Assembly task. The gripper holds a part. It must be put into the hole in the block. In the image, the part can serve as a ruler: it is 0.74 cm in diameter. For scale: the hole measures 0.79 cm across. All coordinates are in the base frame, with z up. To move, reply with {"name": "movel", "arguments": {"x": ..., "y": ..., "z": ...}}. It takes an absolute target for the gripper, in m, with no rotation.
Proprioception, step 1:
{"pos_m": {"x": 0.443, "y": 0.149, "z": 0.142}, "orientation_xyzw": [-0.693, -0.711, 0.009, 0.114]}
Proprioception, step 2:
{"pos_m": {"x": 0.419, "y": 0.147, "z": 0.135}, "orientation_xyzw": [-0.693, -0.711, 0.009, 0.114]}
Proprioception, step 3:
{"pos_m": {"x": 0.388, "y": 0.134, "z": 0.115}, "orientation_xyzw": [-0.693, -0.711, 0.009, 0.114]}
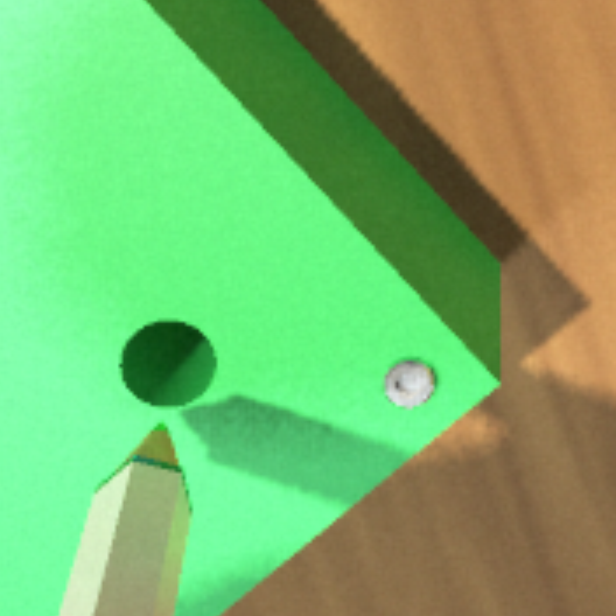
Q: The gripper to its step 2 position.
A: {"name": "movel", "arguments": {"x": 0.419, "y": 0.147, "z": 0.135}}
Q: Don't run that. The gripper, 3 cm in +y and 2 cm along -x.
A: {"name": "movel", "arguments": {"x": 0.368, "y": 0.164, "z": 0.115}}
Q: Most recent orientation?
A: [-0.693, -0.711, 0.009, 0.114]
